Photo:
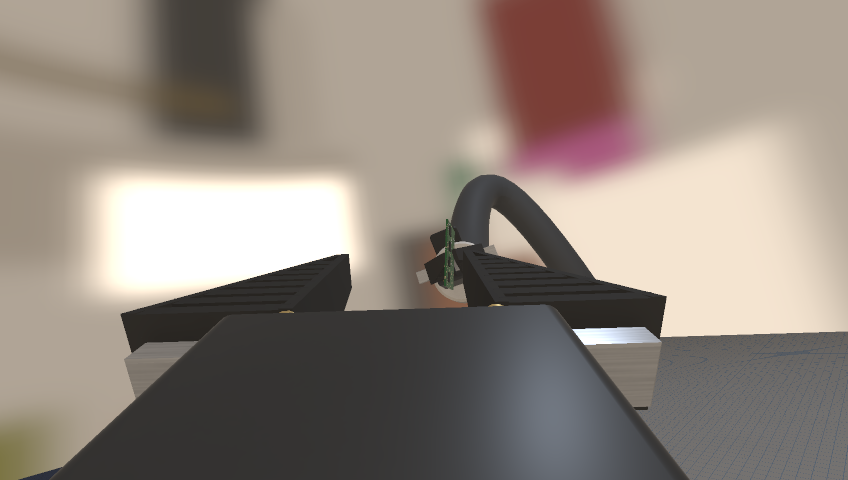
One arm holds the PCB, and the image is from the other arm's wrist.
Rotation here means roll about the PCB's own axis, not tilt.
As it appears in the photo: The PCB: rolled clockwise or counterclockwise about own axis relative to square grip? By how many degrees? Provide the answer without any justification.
21° clockwise
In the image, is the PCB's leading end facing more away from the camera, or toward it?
Toward
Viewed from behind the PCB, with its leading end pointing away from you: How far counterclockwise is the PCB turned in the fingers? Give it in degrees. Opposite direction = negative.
21
